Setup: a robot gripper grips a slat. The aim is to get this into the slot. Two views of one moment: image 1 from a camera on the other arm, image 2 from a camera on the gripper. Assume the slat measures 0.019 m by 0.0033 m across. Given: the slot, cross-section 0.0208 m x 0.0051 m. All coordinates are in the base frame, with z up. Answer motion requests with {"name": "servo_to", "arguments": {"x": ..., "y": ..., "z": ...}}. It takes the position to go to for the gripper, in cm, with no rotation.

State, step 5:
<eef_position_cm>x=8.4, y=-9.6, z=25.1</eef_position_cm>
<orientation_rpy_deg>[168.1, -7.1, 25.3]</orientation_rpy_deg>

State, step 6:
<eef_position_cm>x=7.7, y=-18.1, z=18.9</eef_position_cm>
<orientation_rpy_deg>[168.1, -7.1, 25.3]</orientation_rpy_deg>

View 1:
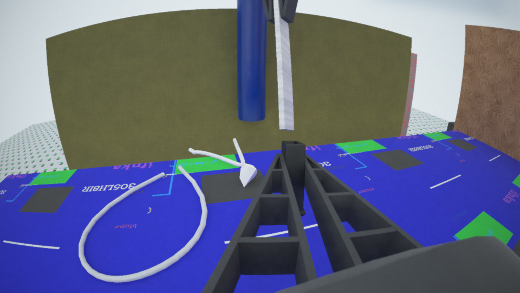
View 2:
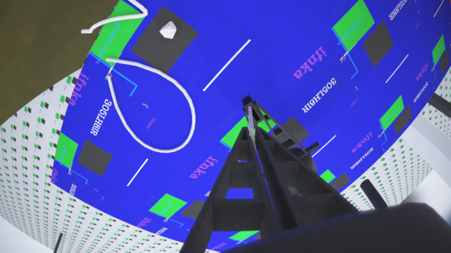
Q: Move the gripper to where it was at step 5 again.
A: {"name": "servo_to", "arguments": {"x": 8.4, "y": -9.6, "z": 25.1}}
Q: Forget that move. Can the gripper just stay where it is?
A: {"name": "servo_to", "arguments": {"x": 7.7, "y": -18.1, "z": 18.9}}
